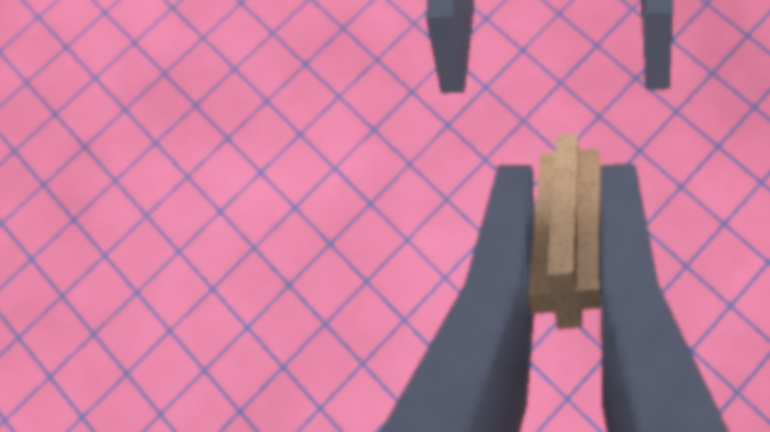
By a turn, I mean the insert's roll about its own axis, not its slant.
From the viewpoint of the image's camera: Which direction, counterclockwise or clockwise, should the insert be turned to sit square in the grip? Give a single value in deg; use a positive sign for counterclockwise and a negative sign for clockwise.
-7

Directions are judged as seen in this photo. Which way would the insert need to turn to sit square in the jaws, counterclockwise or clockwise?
Clockwise

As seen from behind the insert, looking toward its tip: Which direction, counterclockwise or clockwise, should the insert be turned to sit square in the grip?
Clockwise
